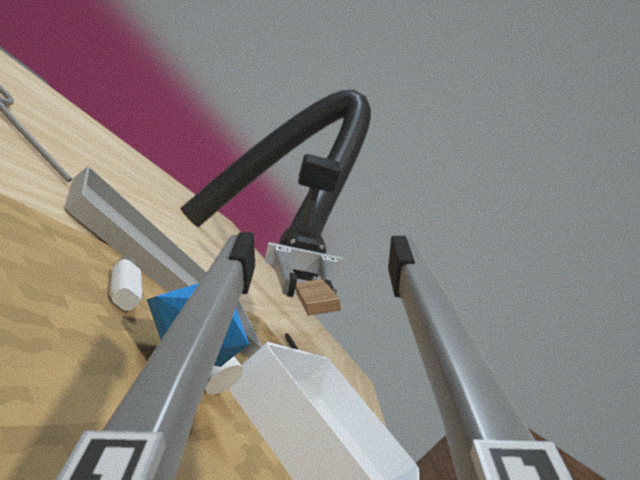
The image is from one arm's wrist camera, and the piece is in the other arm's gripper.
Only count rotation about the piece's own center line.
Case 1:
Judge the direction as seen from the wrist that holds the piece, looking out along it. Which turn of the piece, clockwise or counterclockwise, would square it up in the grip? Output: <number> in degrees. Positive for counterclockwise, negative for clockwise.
19.2
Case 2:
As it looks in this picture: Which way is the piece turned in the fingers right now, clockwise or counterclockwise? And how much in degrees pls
counterclockwise, 19.2°
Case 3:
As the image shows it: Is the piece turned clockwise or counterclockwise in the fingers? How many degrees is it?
counterclockwise, 19.2°
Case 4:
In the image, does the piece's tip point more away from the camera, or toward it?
toward
